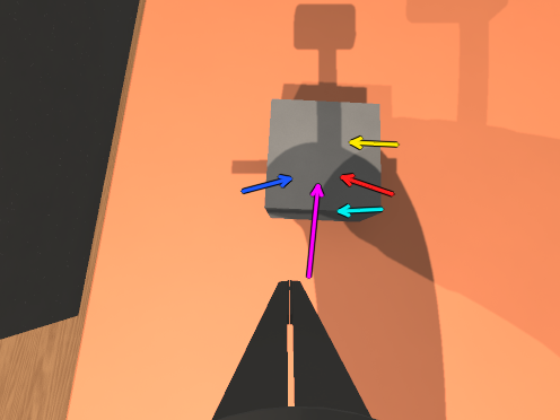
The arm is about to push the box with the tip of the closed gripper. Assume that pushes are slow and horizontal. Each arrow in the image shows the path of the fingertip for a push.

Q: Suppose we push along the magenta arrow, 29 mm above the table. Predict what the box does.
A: It slides along with almost no turn.
